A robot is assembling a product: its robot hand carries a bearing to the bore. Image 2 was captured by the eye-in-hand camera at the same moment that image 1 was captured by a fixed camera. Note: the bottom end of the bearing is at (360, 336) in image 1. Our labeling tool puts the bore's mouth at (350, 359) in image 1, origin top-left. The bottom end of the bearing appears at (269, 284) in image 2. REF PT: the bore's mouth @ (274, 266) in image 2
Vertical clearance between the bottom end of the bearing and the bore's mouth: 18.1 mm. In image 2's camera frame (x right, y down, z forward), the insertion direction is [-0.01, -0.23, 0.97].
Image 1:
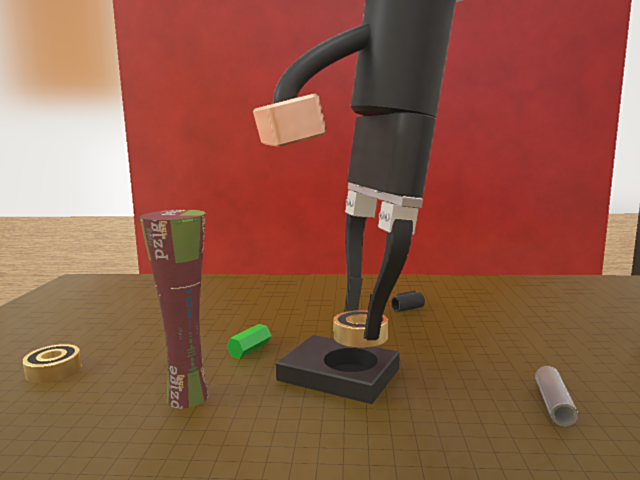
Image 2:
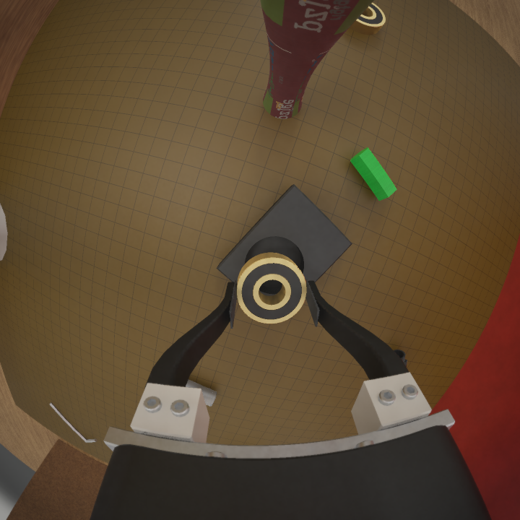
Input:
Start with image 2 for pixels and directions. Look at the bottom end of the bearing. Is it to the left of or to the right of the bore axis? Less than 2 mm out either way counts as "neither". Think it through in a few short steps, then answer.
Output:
Leading end at (269, 284), bore at (274, 266)
Gap along the axis ≈ 18.1 mm
Pushed straight in, it lands at (268, 275)
Its miss has a component of 7.7 px to the left
Scale that way ≈ 1.53 px/mm
Offset = 7.7 / 1.53 = 5.0 mm
Answer: Left
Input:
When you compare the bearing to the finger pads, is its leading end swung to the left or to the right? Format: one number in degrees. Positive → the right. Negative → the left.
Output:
-2
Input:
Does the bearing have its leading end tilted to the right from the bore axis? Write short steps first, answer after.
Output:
Leading end at (269, 284)
10 mm back along its center line: (271, 290)
If it were straight, that would be at (270, 290)
The difference has a component of 0.7 px to the right
At about 1.83 px/mm, that's 0.7 / 1.83 = 0.4 mm
Its tail end leans asin(0.4 / 10) = 2° that way, so its leading end points to the left
Answer: No
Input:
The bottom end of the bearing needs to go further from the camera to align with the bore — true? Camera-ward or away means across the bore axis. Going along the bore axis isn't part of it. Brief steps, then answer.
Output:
Image 2: leading end at (269, 284), bore at (274, 266)
Image 1: leading end at (360, 336), bore at (350, 359)
Let g be the gap along the axis, d the offset away from image 2's camera, and s the offset to the right in image 2
s ≈ -5.0 mm
In image 2 it looks 9.6 mm out along the axis: 0.26 g + 0.96 d + 0.06 s = 9.6
In image 1 it looks 15.6 mm out along the axis: 0.9 g + 0.22 d + 0.37 s = 15.6
Solving: g = 18.1 mm, d = 5.4 mm
Answer: No
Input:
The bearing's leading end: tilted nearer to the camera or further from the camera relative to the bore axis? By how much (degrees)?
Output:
0°
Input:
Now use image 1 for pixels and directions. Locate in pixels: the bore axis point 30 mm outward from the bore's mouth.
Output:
(350, 320)
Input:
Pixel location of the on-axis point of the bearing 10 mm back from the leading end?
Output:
(360, 323)
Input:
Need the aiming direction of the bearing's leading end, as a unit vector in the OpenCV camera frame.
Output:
[0.03, 0.98, 0.18]
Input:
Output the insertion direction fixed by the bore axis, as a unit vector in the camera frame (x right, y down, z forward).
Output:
[0.02, 0.98, 0.21]
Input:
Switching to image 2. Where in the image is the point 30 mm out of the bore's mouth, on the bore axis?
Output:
(278, 280)
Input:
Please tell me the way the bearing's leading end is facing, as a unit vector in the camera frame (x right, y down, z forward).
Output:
[-0.05, -0.23, 0.97]
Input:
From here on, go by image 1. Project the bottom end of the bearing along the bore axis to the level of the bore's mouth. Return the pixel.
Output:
(360, 360)
